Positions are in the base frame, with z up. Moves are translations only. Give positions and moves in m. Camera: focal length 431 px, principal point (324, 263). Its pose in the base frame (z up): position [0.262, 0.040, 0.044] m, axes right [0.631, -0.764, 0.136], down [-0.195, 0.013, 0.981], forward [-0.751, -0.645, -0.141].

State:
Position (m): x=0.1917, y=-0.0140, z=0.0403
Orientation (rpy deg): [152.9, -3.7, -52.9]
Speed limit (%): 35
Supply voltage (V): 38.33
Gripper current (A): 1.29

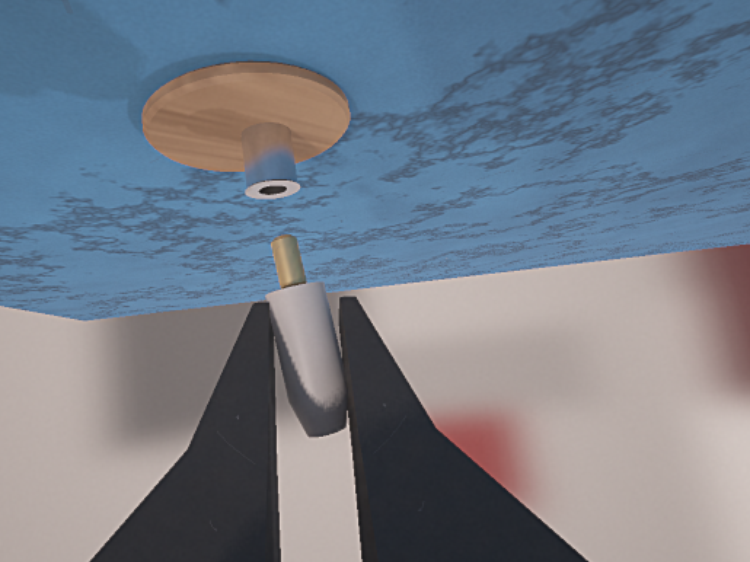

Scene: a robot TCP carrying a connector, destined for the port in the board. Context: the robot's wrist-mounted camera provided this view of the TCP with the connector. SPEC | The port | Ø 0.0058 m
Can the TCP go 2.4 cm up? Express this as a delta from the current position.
x=0.0000, y=0.0000, z=0.0240
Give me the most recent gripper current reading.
1.29 A
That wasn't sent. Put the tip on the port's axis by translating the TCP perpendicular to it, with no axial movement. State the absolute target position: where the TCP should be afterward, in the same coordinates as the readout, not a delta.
x=0.1934, y=-0.0118, z=0.0403
